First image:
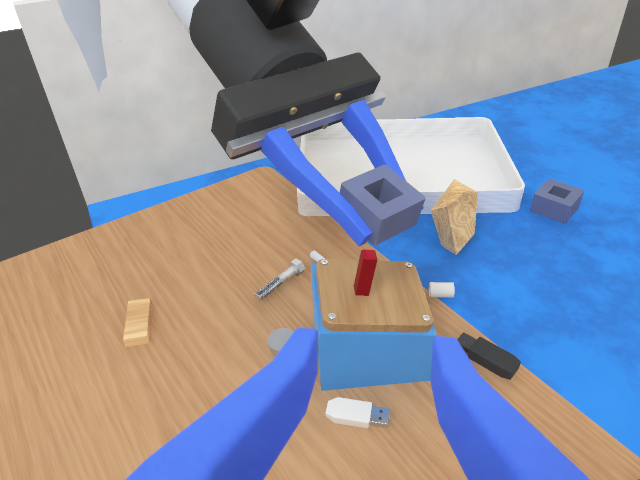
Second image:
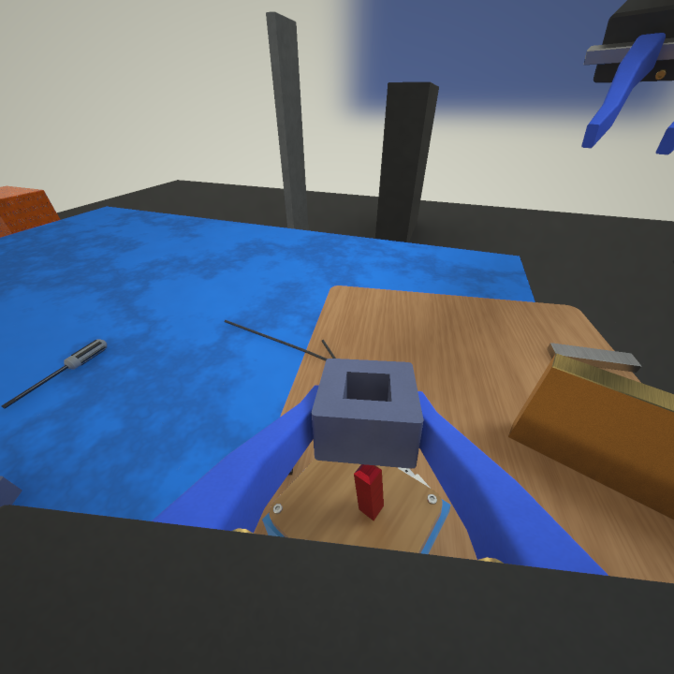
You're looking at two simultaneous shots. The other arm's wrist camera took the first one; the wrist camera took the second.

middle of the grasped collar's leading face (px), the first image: (376, 216)
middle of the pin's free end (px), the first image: (369, 252)
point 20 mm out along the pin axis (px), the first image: (375, 226)
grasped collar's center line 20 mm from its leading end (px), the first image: (383, 191)
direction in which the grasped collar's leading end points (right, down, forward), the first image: [-0.11, 0.69, 0.71]
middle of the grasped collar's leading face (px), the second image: (365, 427)
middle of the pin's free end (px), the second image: (367, 469)
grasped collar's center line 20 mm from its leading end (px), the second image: (367, 386)
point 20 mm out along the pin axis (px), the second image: (364, 440)
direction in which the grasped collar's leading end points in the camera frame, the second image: [0.01, 0.89, 0.46]
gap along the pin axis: 27.7 mm
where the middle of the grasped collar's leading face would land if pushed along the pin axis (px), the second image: (369, 469)
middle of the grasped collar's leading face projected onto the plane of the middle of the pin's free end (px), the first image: (368, 252)
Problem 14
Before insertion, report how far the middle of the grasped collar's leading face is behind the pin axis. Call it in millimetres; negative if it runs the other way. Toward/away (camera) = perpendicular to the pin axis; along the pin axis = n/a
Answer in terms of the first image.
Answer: -0.7
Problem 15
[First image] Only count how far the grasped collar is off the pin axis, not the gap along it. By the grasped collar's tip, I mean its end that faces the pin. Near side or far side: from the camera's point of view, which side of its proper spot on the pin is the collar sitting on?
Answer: Near side
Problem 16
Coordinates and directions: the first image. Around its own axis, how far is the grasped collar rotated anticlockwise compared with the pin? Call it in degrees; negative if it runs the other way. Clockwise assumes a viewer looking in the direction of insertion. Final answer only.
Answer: 33.9
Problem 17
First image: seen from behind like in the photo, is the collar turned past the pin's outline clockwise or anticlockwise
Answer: anticlockwise
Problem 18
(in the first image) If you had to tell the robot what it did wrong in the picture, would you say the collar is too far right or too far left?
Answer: I'd say it's too far left.
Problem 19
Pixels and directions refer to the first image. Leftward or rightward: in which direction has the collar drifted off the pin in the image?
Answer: Leftward
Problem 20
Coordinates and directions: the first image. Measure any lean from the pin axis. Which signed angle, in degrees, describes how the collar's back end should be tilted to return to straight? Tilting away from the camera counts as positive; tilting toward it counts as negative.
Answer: +8.1°
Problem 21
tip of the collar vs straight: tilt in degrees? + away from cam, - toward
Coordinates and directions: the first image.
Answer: +8.1°
